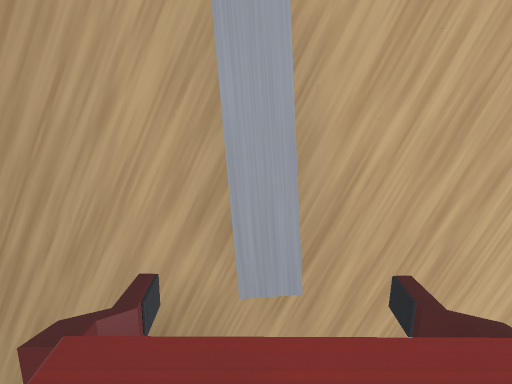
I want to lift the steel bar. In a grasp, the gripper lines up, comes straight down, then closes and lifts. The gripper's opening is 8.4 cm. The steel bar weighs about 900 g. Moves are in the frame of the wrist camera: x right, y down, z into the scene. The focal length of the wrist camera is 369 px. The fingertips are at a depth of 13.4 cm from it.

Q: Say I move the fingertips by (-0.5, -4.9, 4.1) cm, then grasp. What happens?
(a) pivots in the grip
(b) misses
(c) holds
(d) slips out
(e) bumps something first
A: c
